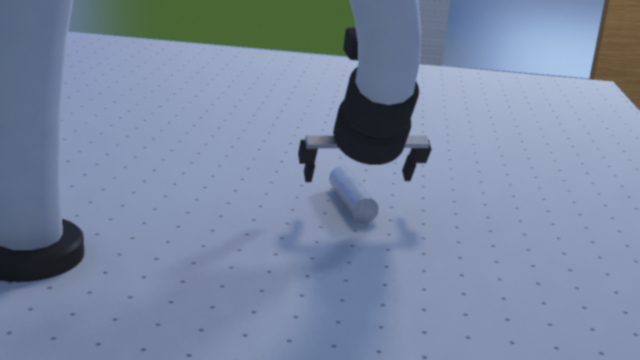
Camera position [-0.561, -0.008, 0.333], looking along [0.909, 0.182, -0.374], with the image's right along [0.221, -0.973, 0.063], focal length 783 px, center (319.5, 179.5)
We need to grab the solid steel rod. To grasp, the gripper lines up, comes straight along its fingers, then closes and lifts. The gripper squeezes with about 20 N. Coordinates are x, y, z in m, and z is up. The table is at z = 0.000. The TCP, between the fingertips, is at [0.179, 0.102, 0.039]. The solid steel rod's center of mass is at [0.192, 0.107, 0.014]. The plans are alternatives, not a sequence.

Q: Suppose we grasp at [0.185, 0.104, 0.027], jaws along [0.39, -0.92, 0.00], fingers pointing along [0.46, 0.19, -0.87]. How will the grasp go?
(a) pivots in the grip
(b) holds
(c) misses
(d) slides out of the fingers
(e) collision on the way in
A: d

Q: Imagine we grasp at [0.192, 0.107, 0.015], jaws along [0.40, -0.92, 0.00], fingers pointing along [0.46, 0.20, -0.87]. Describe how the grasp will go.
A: It's held firmly, and lifts cleanly.

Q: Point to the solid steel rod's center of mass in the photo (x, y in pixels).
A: [352, 193]

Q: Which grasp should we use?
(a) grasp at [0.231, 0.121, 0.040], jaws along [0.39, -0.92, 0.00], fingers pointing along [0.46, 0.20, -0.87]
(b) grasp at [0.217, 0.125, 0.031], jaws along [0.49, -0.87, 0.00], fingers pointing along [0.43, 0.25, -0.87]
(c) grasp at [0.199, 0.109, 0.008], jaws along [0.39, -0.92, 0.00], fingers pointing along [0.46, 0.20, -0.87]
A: (c)

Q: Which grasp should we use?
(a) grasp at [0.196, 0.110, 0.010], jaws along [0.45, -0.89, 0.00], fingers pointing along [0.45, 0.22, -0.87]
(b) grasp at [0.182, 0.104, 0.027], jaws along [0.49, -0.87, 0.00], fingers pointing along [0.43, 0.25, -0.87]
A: (a)

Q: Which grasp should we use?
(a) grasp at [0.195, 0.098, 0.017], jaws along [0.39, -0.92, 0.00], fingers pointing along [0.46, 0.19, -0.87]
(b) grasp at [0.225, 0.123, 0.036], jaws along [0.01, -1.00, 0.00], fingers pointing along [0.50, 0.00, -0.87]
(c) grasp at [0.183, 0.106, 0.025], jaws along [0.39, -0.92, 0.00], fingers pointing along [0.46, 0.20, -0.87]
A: (a)
